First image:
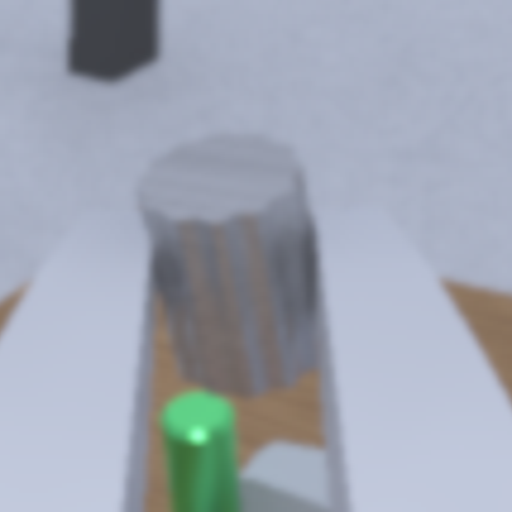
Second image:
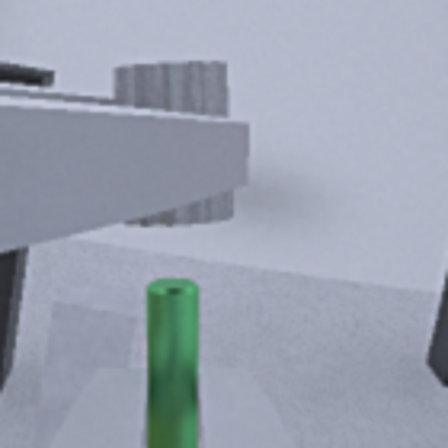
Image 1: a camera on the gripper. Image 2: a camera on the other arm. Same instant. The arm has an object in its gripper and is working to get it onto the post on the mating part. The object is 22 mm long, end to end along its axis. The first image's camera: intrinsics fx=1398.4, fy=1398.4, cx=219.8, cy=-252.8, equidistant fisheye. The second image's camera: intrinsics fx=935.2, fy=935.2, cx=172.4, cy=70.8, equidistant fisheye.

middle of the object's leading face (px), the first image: (251, 348)
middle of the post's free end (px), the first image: (197, 411)
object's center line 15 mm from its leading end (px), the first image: (230, 235)
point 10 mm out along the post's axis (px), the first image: (191, 344)
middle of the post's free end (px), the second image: (172, 283)
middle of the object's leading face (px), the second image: (177, 219)
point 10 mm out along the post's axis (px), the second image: (172, 219)
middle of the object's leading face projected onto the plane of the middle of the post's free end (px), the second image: (177, 295)
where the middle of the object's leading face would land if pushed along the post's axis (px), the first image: (256, 425)

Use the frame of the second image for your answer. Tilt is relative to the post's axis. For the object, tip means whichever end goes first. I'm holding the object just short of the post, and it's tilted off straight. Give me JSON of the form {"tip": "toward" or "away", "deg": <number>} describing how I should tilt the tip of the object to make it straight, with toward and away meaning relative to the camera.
{"tip": "away", "deg": 4.8}

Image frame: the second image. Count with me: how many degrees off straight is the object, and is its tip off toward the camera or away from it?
4.8 degrees, toward the camera.

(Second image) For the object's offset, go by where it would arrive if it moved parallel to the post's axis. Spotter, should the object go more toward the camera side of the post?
No

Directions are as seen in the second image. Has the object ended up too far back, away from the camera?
No

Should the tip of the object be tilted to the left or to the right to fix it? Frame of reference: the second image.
The tip should be tilted to the left.

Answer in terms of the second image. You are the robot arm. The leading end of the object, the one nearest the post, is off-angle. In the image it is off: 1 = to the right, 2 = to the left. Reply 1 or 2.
1
